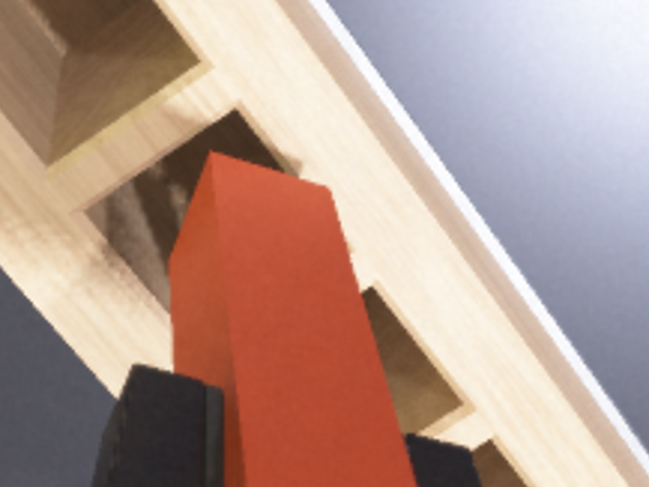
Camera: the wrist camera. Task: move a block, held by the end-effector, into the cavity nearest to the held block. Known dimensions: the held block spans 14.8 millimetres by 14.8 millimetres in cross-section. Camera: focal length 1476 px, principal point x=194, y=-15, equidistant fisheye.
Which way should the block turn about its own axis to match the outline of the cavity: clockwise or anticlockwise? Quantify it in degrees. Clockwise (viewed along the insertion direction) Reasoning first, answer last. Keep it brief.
Across its leading end, its midline runs from x=196, y=205 to x=299, y=236
Matched to the cavity, that would run from x=216, y=180 to x=279, y=260
So it's rolled about 35° anticlockwise
Answer: 35 degrees clockwise
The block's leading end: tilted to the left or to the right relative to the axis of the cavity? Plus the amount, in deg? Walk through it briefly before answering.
Leading end at x=248, y=221
50 mm back along its center line: x=285, y=459
If it were straight, that would be at x=290, y=458
The difference has a component of 5.5 px to the left
At about 11.5 px/mm, that's 5.5 / 11.5 = 0.5 mm
Its back end leans asin(0.5 / 50) = 1° that way, so its leading end points to the right
Answer: 1 degree right
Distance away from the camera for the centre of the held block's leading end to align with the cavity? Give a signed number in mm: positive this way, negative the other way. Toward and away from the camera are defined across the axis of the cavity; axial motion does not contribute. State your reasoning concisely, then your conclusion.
Leading end at x=248, y=221, cavity at x=213, y=233
Gap along the axis ≈ 4.0 mm
Pushed straight in, it lands at x=246, y=207
Its miss has a component of 20.9 px nearer to the camera
Scale that way ≈ 7.49 px/mm
Offset = 20.9 / 7.49 = 2.8 mm
Answer: 2.8
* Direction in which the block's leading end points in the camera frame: [-0.03, -0.27, 0.96]
